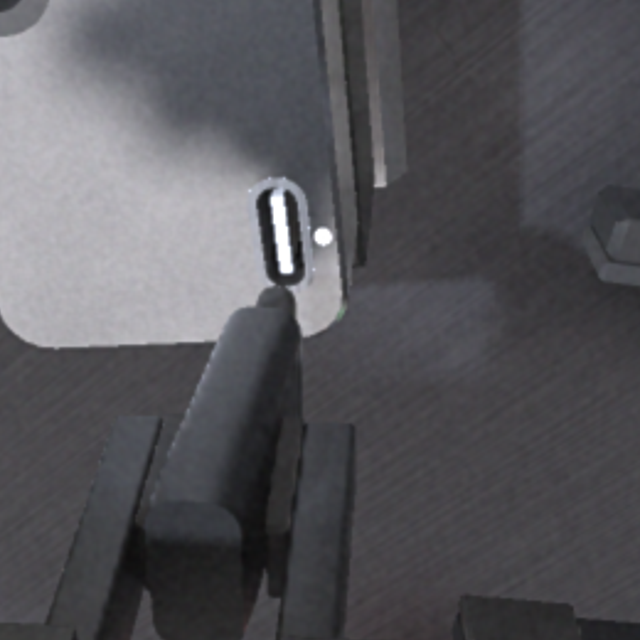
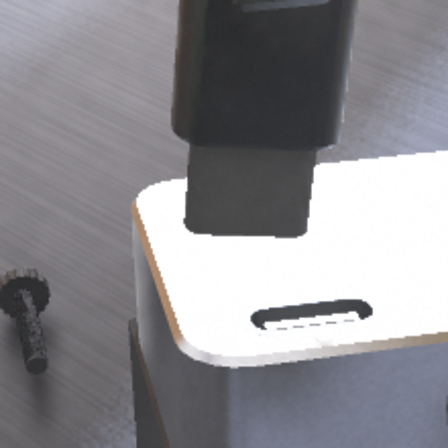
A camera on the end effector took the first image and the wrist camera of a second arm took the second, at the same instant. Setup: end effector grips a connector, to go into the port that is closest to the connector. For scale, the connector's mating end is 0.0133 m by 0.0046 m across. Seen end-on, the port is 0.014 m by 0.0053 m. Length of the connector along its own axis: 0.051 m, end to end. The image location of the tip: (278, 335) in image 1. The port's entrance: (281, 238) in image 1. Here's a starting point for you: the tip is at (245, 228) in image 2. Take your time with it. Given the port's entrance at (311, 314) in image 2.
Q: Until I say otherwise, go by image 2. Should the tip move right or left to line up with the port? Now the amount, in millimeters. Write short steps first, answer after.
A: Tip at (245, 228), port at (311, 314)
Gap along the axis ≈ 11.6 mm
Pushed straight in, it lands at (246, 322)
Its miss has a component of 65.0 px left
Scale that way ≈ 8.95 px/mm
Offset = 65.0 / 8.95 = 7.3 mm
Answer: Right, 7.3 mm
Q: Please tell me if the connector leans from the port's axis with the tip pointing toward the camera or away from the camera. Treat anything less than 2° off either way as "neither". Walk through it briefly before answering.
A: Tip at (245, 228)
20 mm back along its center line: (263, 47)
If it were straight, that would be at (241, 48)
The difference has a component of 2.9 px away from the camera
At about 3.32 px/mm, that's 2.9 / 3.32 = 0.9 mm
Its rear end leans asin(0.9 / 20) = 3° that way, so its tip points toward the camera
Answer: Toward
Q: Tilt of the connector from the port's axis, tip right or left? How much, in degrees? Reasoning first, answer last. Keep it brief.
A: Tip at (245, 228)
20 mm back along its center line: (263, 47)
If it were straight, that would be at (241, 48)
The difference has a component of 21.4 px right
At about 9.97 px/mm, that's 21.4 / 9.97 = 2.1 mm
Its rear end leans asin(2.1 / 20) = 6° that way, so its tip points left
Answer: Left, 6°
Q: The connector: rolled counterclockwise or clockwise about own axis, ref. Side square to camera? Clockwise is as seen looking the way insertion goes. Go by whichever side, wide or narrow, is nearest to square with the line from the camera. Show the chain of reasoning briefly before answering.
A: Across its tip, its midline runs from (183, 226) to (306, 230)
Square to the camera, that would run from (183, 222) to (307, 235)
So it's rolled about 9° counterclockwise
Answer: Counterclockwise
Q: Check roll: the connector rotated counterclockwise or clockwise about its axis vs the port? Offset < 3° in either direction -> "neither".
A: Clockwise
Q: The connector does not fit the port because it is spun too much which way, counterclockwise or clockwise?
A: clockwise
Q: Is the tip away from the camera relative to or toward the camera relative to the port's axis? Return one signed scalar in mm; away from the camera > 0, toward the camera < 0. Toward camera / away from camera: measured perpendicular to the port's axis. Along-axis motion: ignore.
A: -1.7
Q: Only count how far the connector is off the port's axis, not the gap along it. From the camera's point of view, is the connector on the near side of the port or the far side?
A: The near side.
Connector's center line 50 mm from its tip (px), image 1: (196, 576)
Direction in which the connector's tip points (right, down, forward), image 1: [0.12, -0.50, 0.86]
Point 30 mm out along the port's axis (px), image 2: (314, 57)
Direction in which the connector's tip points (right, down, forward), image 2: [-0.08, 0.88, 0.48]
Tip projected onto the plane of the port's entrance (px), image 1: (288, 289)
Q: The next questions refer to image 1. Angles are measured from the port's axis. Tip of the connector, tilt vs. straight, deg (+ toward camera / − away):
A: -6°
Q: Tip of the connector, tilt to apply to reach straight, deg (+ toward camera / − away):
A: 6°
